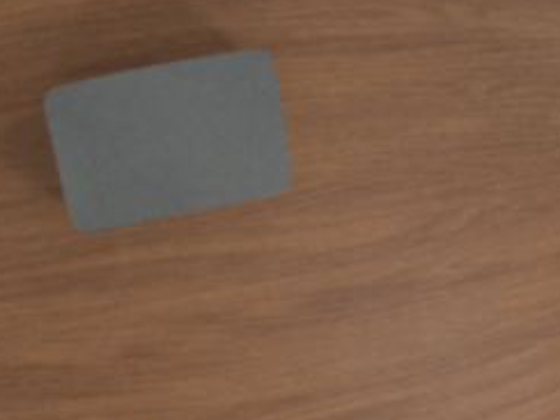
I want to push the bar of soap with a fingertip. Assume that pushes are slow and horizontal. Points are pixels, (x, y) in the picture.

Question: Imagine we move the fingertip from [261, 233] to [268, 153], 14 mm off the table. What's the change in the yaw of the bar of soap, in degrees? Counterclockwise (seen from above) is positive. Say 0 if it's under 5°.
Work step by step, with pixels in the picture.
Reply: In the picture, it goes mostly up.
The center of mass is at [168, 136].
The push's line passes right of the center of mass.
Pushing up, right of the center of mass, turns it counterclockwise.
Answer: 20
